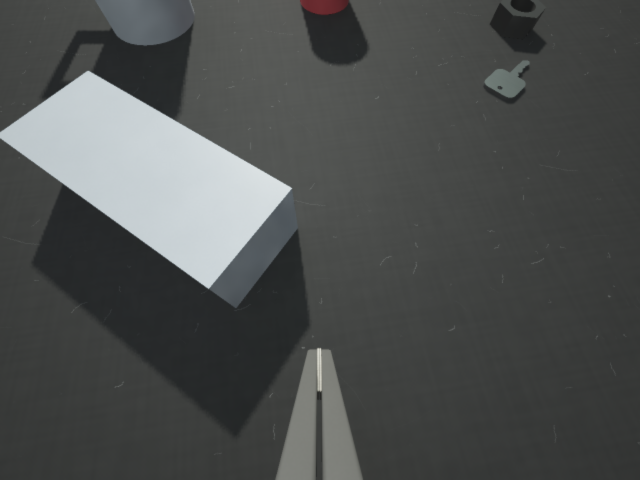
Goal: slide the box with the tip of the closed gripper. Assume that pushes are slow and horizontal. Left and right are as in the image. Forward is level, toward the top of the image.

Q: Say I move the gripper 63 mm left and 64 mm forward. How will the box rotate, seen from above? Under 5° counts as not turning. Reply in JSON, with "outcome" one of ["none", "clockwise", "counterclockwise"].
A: {"outcome": "none"}
